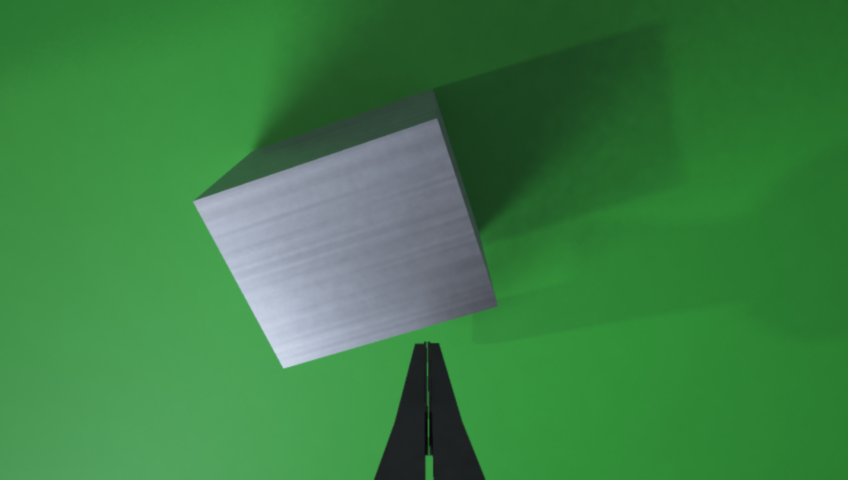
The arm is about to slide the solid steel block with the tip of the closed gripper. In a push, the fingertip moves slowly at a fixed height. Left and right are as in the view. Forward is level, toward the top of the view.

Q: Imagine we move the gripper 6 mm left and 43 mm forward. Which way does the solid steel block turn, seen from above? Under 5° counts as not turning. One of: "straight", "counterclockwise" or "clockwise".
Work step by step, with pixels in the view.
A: The push goes from (427, 361) to (402, 213).
In the view, it goes mostly up.
The center of mass is at (362, 220). Projected to the push's height, it's at (365, 209).
The push's line passes right of the center of mass.
Pushing up, right of the center of mass, turns it counterclockwise.
Answer: counterclockwise
